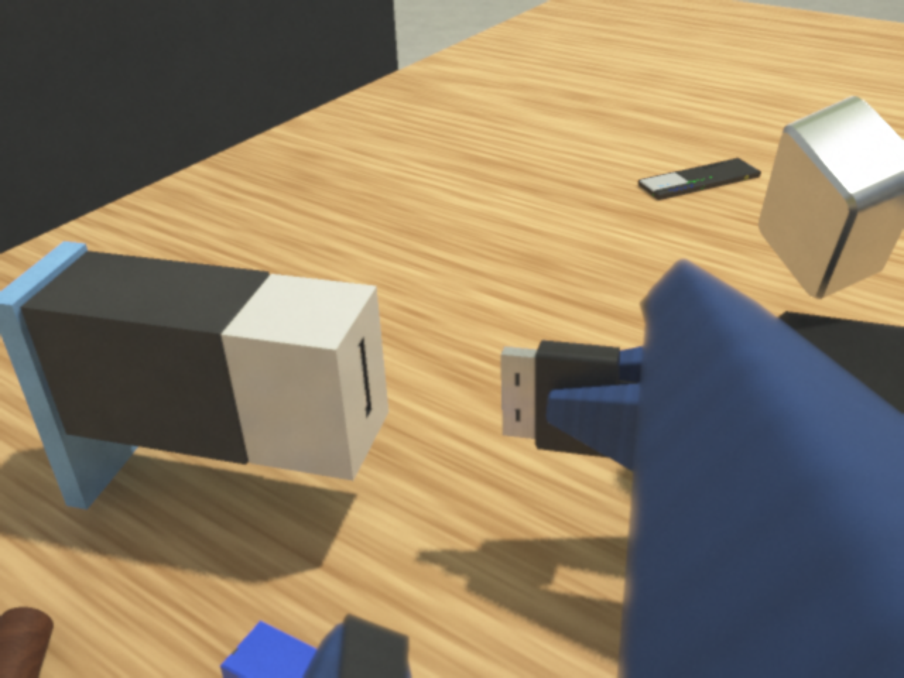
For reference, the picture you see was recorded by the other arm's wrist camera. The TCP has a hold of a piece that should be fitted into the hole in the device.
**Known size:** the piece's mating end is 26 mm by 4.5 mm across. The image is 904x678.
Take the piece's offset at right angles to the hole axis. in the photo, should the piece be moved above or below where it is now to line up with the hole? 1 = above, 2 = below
2
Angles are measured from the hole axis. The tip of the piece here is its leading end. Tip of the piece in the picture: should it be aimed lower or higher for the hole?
higher
